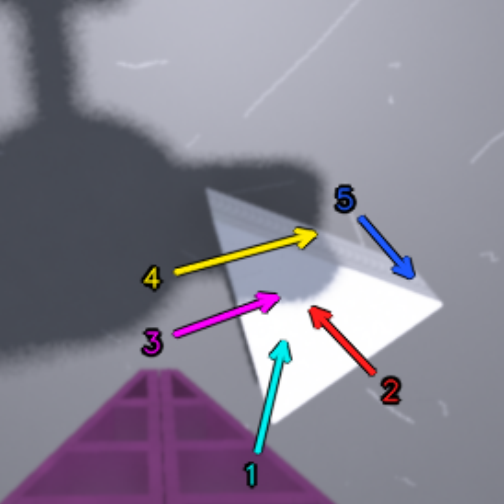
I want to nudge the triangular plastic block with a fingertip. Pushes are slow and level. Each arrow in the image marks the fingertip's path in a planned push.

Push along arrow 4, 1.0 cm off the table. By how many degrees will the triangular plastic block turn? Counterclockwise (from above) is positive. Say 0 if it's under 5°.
-55
